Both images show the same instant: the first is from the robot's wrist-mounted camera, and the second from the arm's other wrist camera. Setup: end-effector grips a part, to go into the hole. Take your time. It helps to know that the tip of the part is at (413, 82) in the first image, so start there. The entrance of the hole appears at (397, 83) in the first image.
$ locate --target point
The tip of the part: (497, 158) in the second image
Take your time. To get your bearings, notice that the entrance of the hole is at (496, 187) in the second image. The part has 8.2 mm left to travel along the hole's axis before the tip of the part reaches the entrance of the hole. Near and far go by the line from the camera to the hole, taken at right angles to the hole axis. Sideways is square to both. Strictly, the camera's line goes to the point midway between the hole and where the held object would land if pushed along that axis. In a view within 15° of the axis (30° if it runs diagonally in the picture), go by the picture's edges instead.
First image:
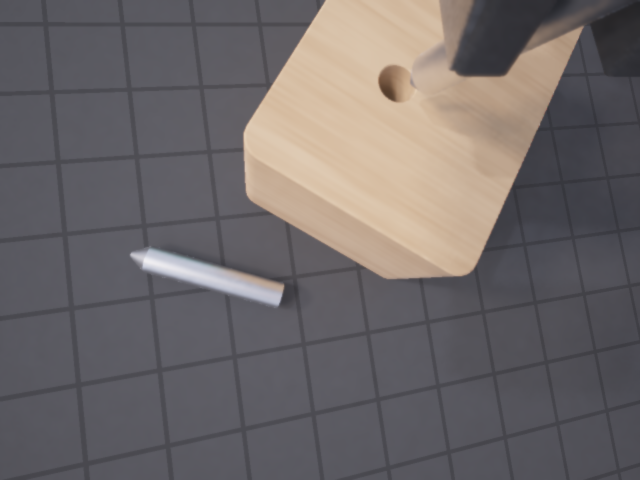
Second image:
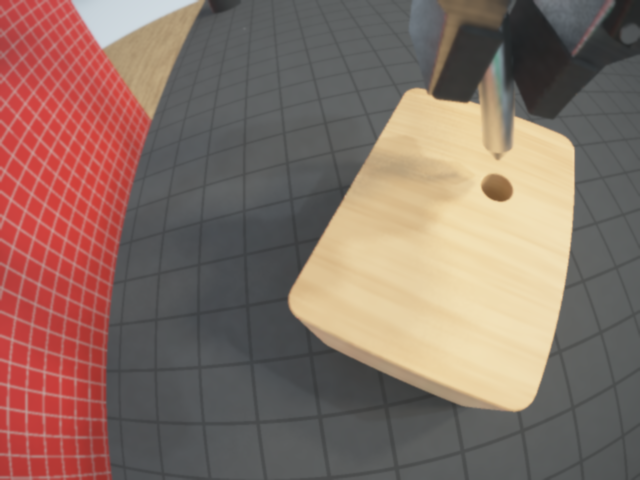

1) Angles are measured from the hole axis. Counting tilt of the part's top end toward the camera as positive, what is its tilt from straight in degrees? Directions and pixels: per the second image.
-3°
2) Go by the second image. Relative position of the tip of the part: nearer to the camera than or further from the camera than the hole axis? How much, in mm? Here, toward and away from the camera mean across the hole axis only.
3.5 mm further
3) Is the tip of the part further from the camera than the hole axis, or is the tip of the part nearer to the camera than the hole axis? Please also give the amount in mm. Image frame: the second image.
3.5 mm further
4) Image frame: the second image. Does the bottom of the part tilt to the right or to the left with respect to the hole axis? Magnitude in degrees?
15° right
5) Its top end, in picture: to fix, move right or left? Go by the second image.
right
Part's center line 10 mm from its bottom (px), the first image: (441, 66)
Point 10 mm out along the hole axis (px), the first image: (414, 59)
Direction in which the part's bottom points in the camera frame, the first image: [-0.36, -0.11, 0.93]
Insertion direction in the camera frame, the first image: [-0.18, 0.10, 0.98]
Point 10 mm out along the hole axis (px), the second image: (505, 166)
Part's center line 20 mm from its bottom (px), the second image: (497, 98)
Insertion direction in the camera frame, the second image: [0.18, 0.46, 0.87]
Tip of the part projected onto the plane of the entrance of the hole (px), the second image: (491, 175)
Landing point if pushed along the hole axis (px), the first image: (399, 99)
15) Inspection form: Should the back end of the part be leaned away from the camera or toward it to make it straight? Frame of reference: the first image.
The back end should be leaned 3° away from the camera.
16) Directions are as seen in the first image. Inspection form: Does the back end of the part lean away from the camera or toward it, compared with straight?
The back end leans 3° toward the camera.
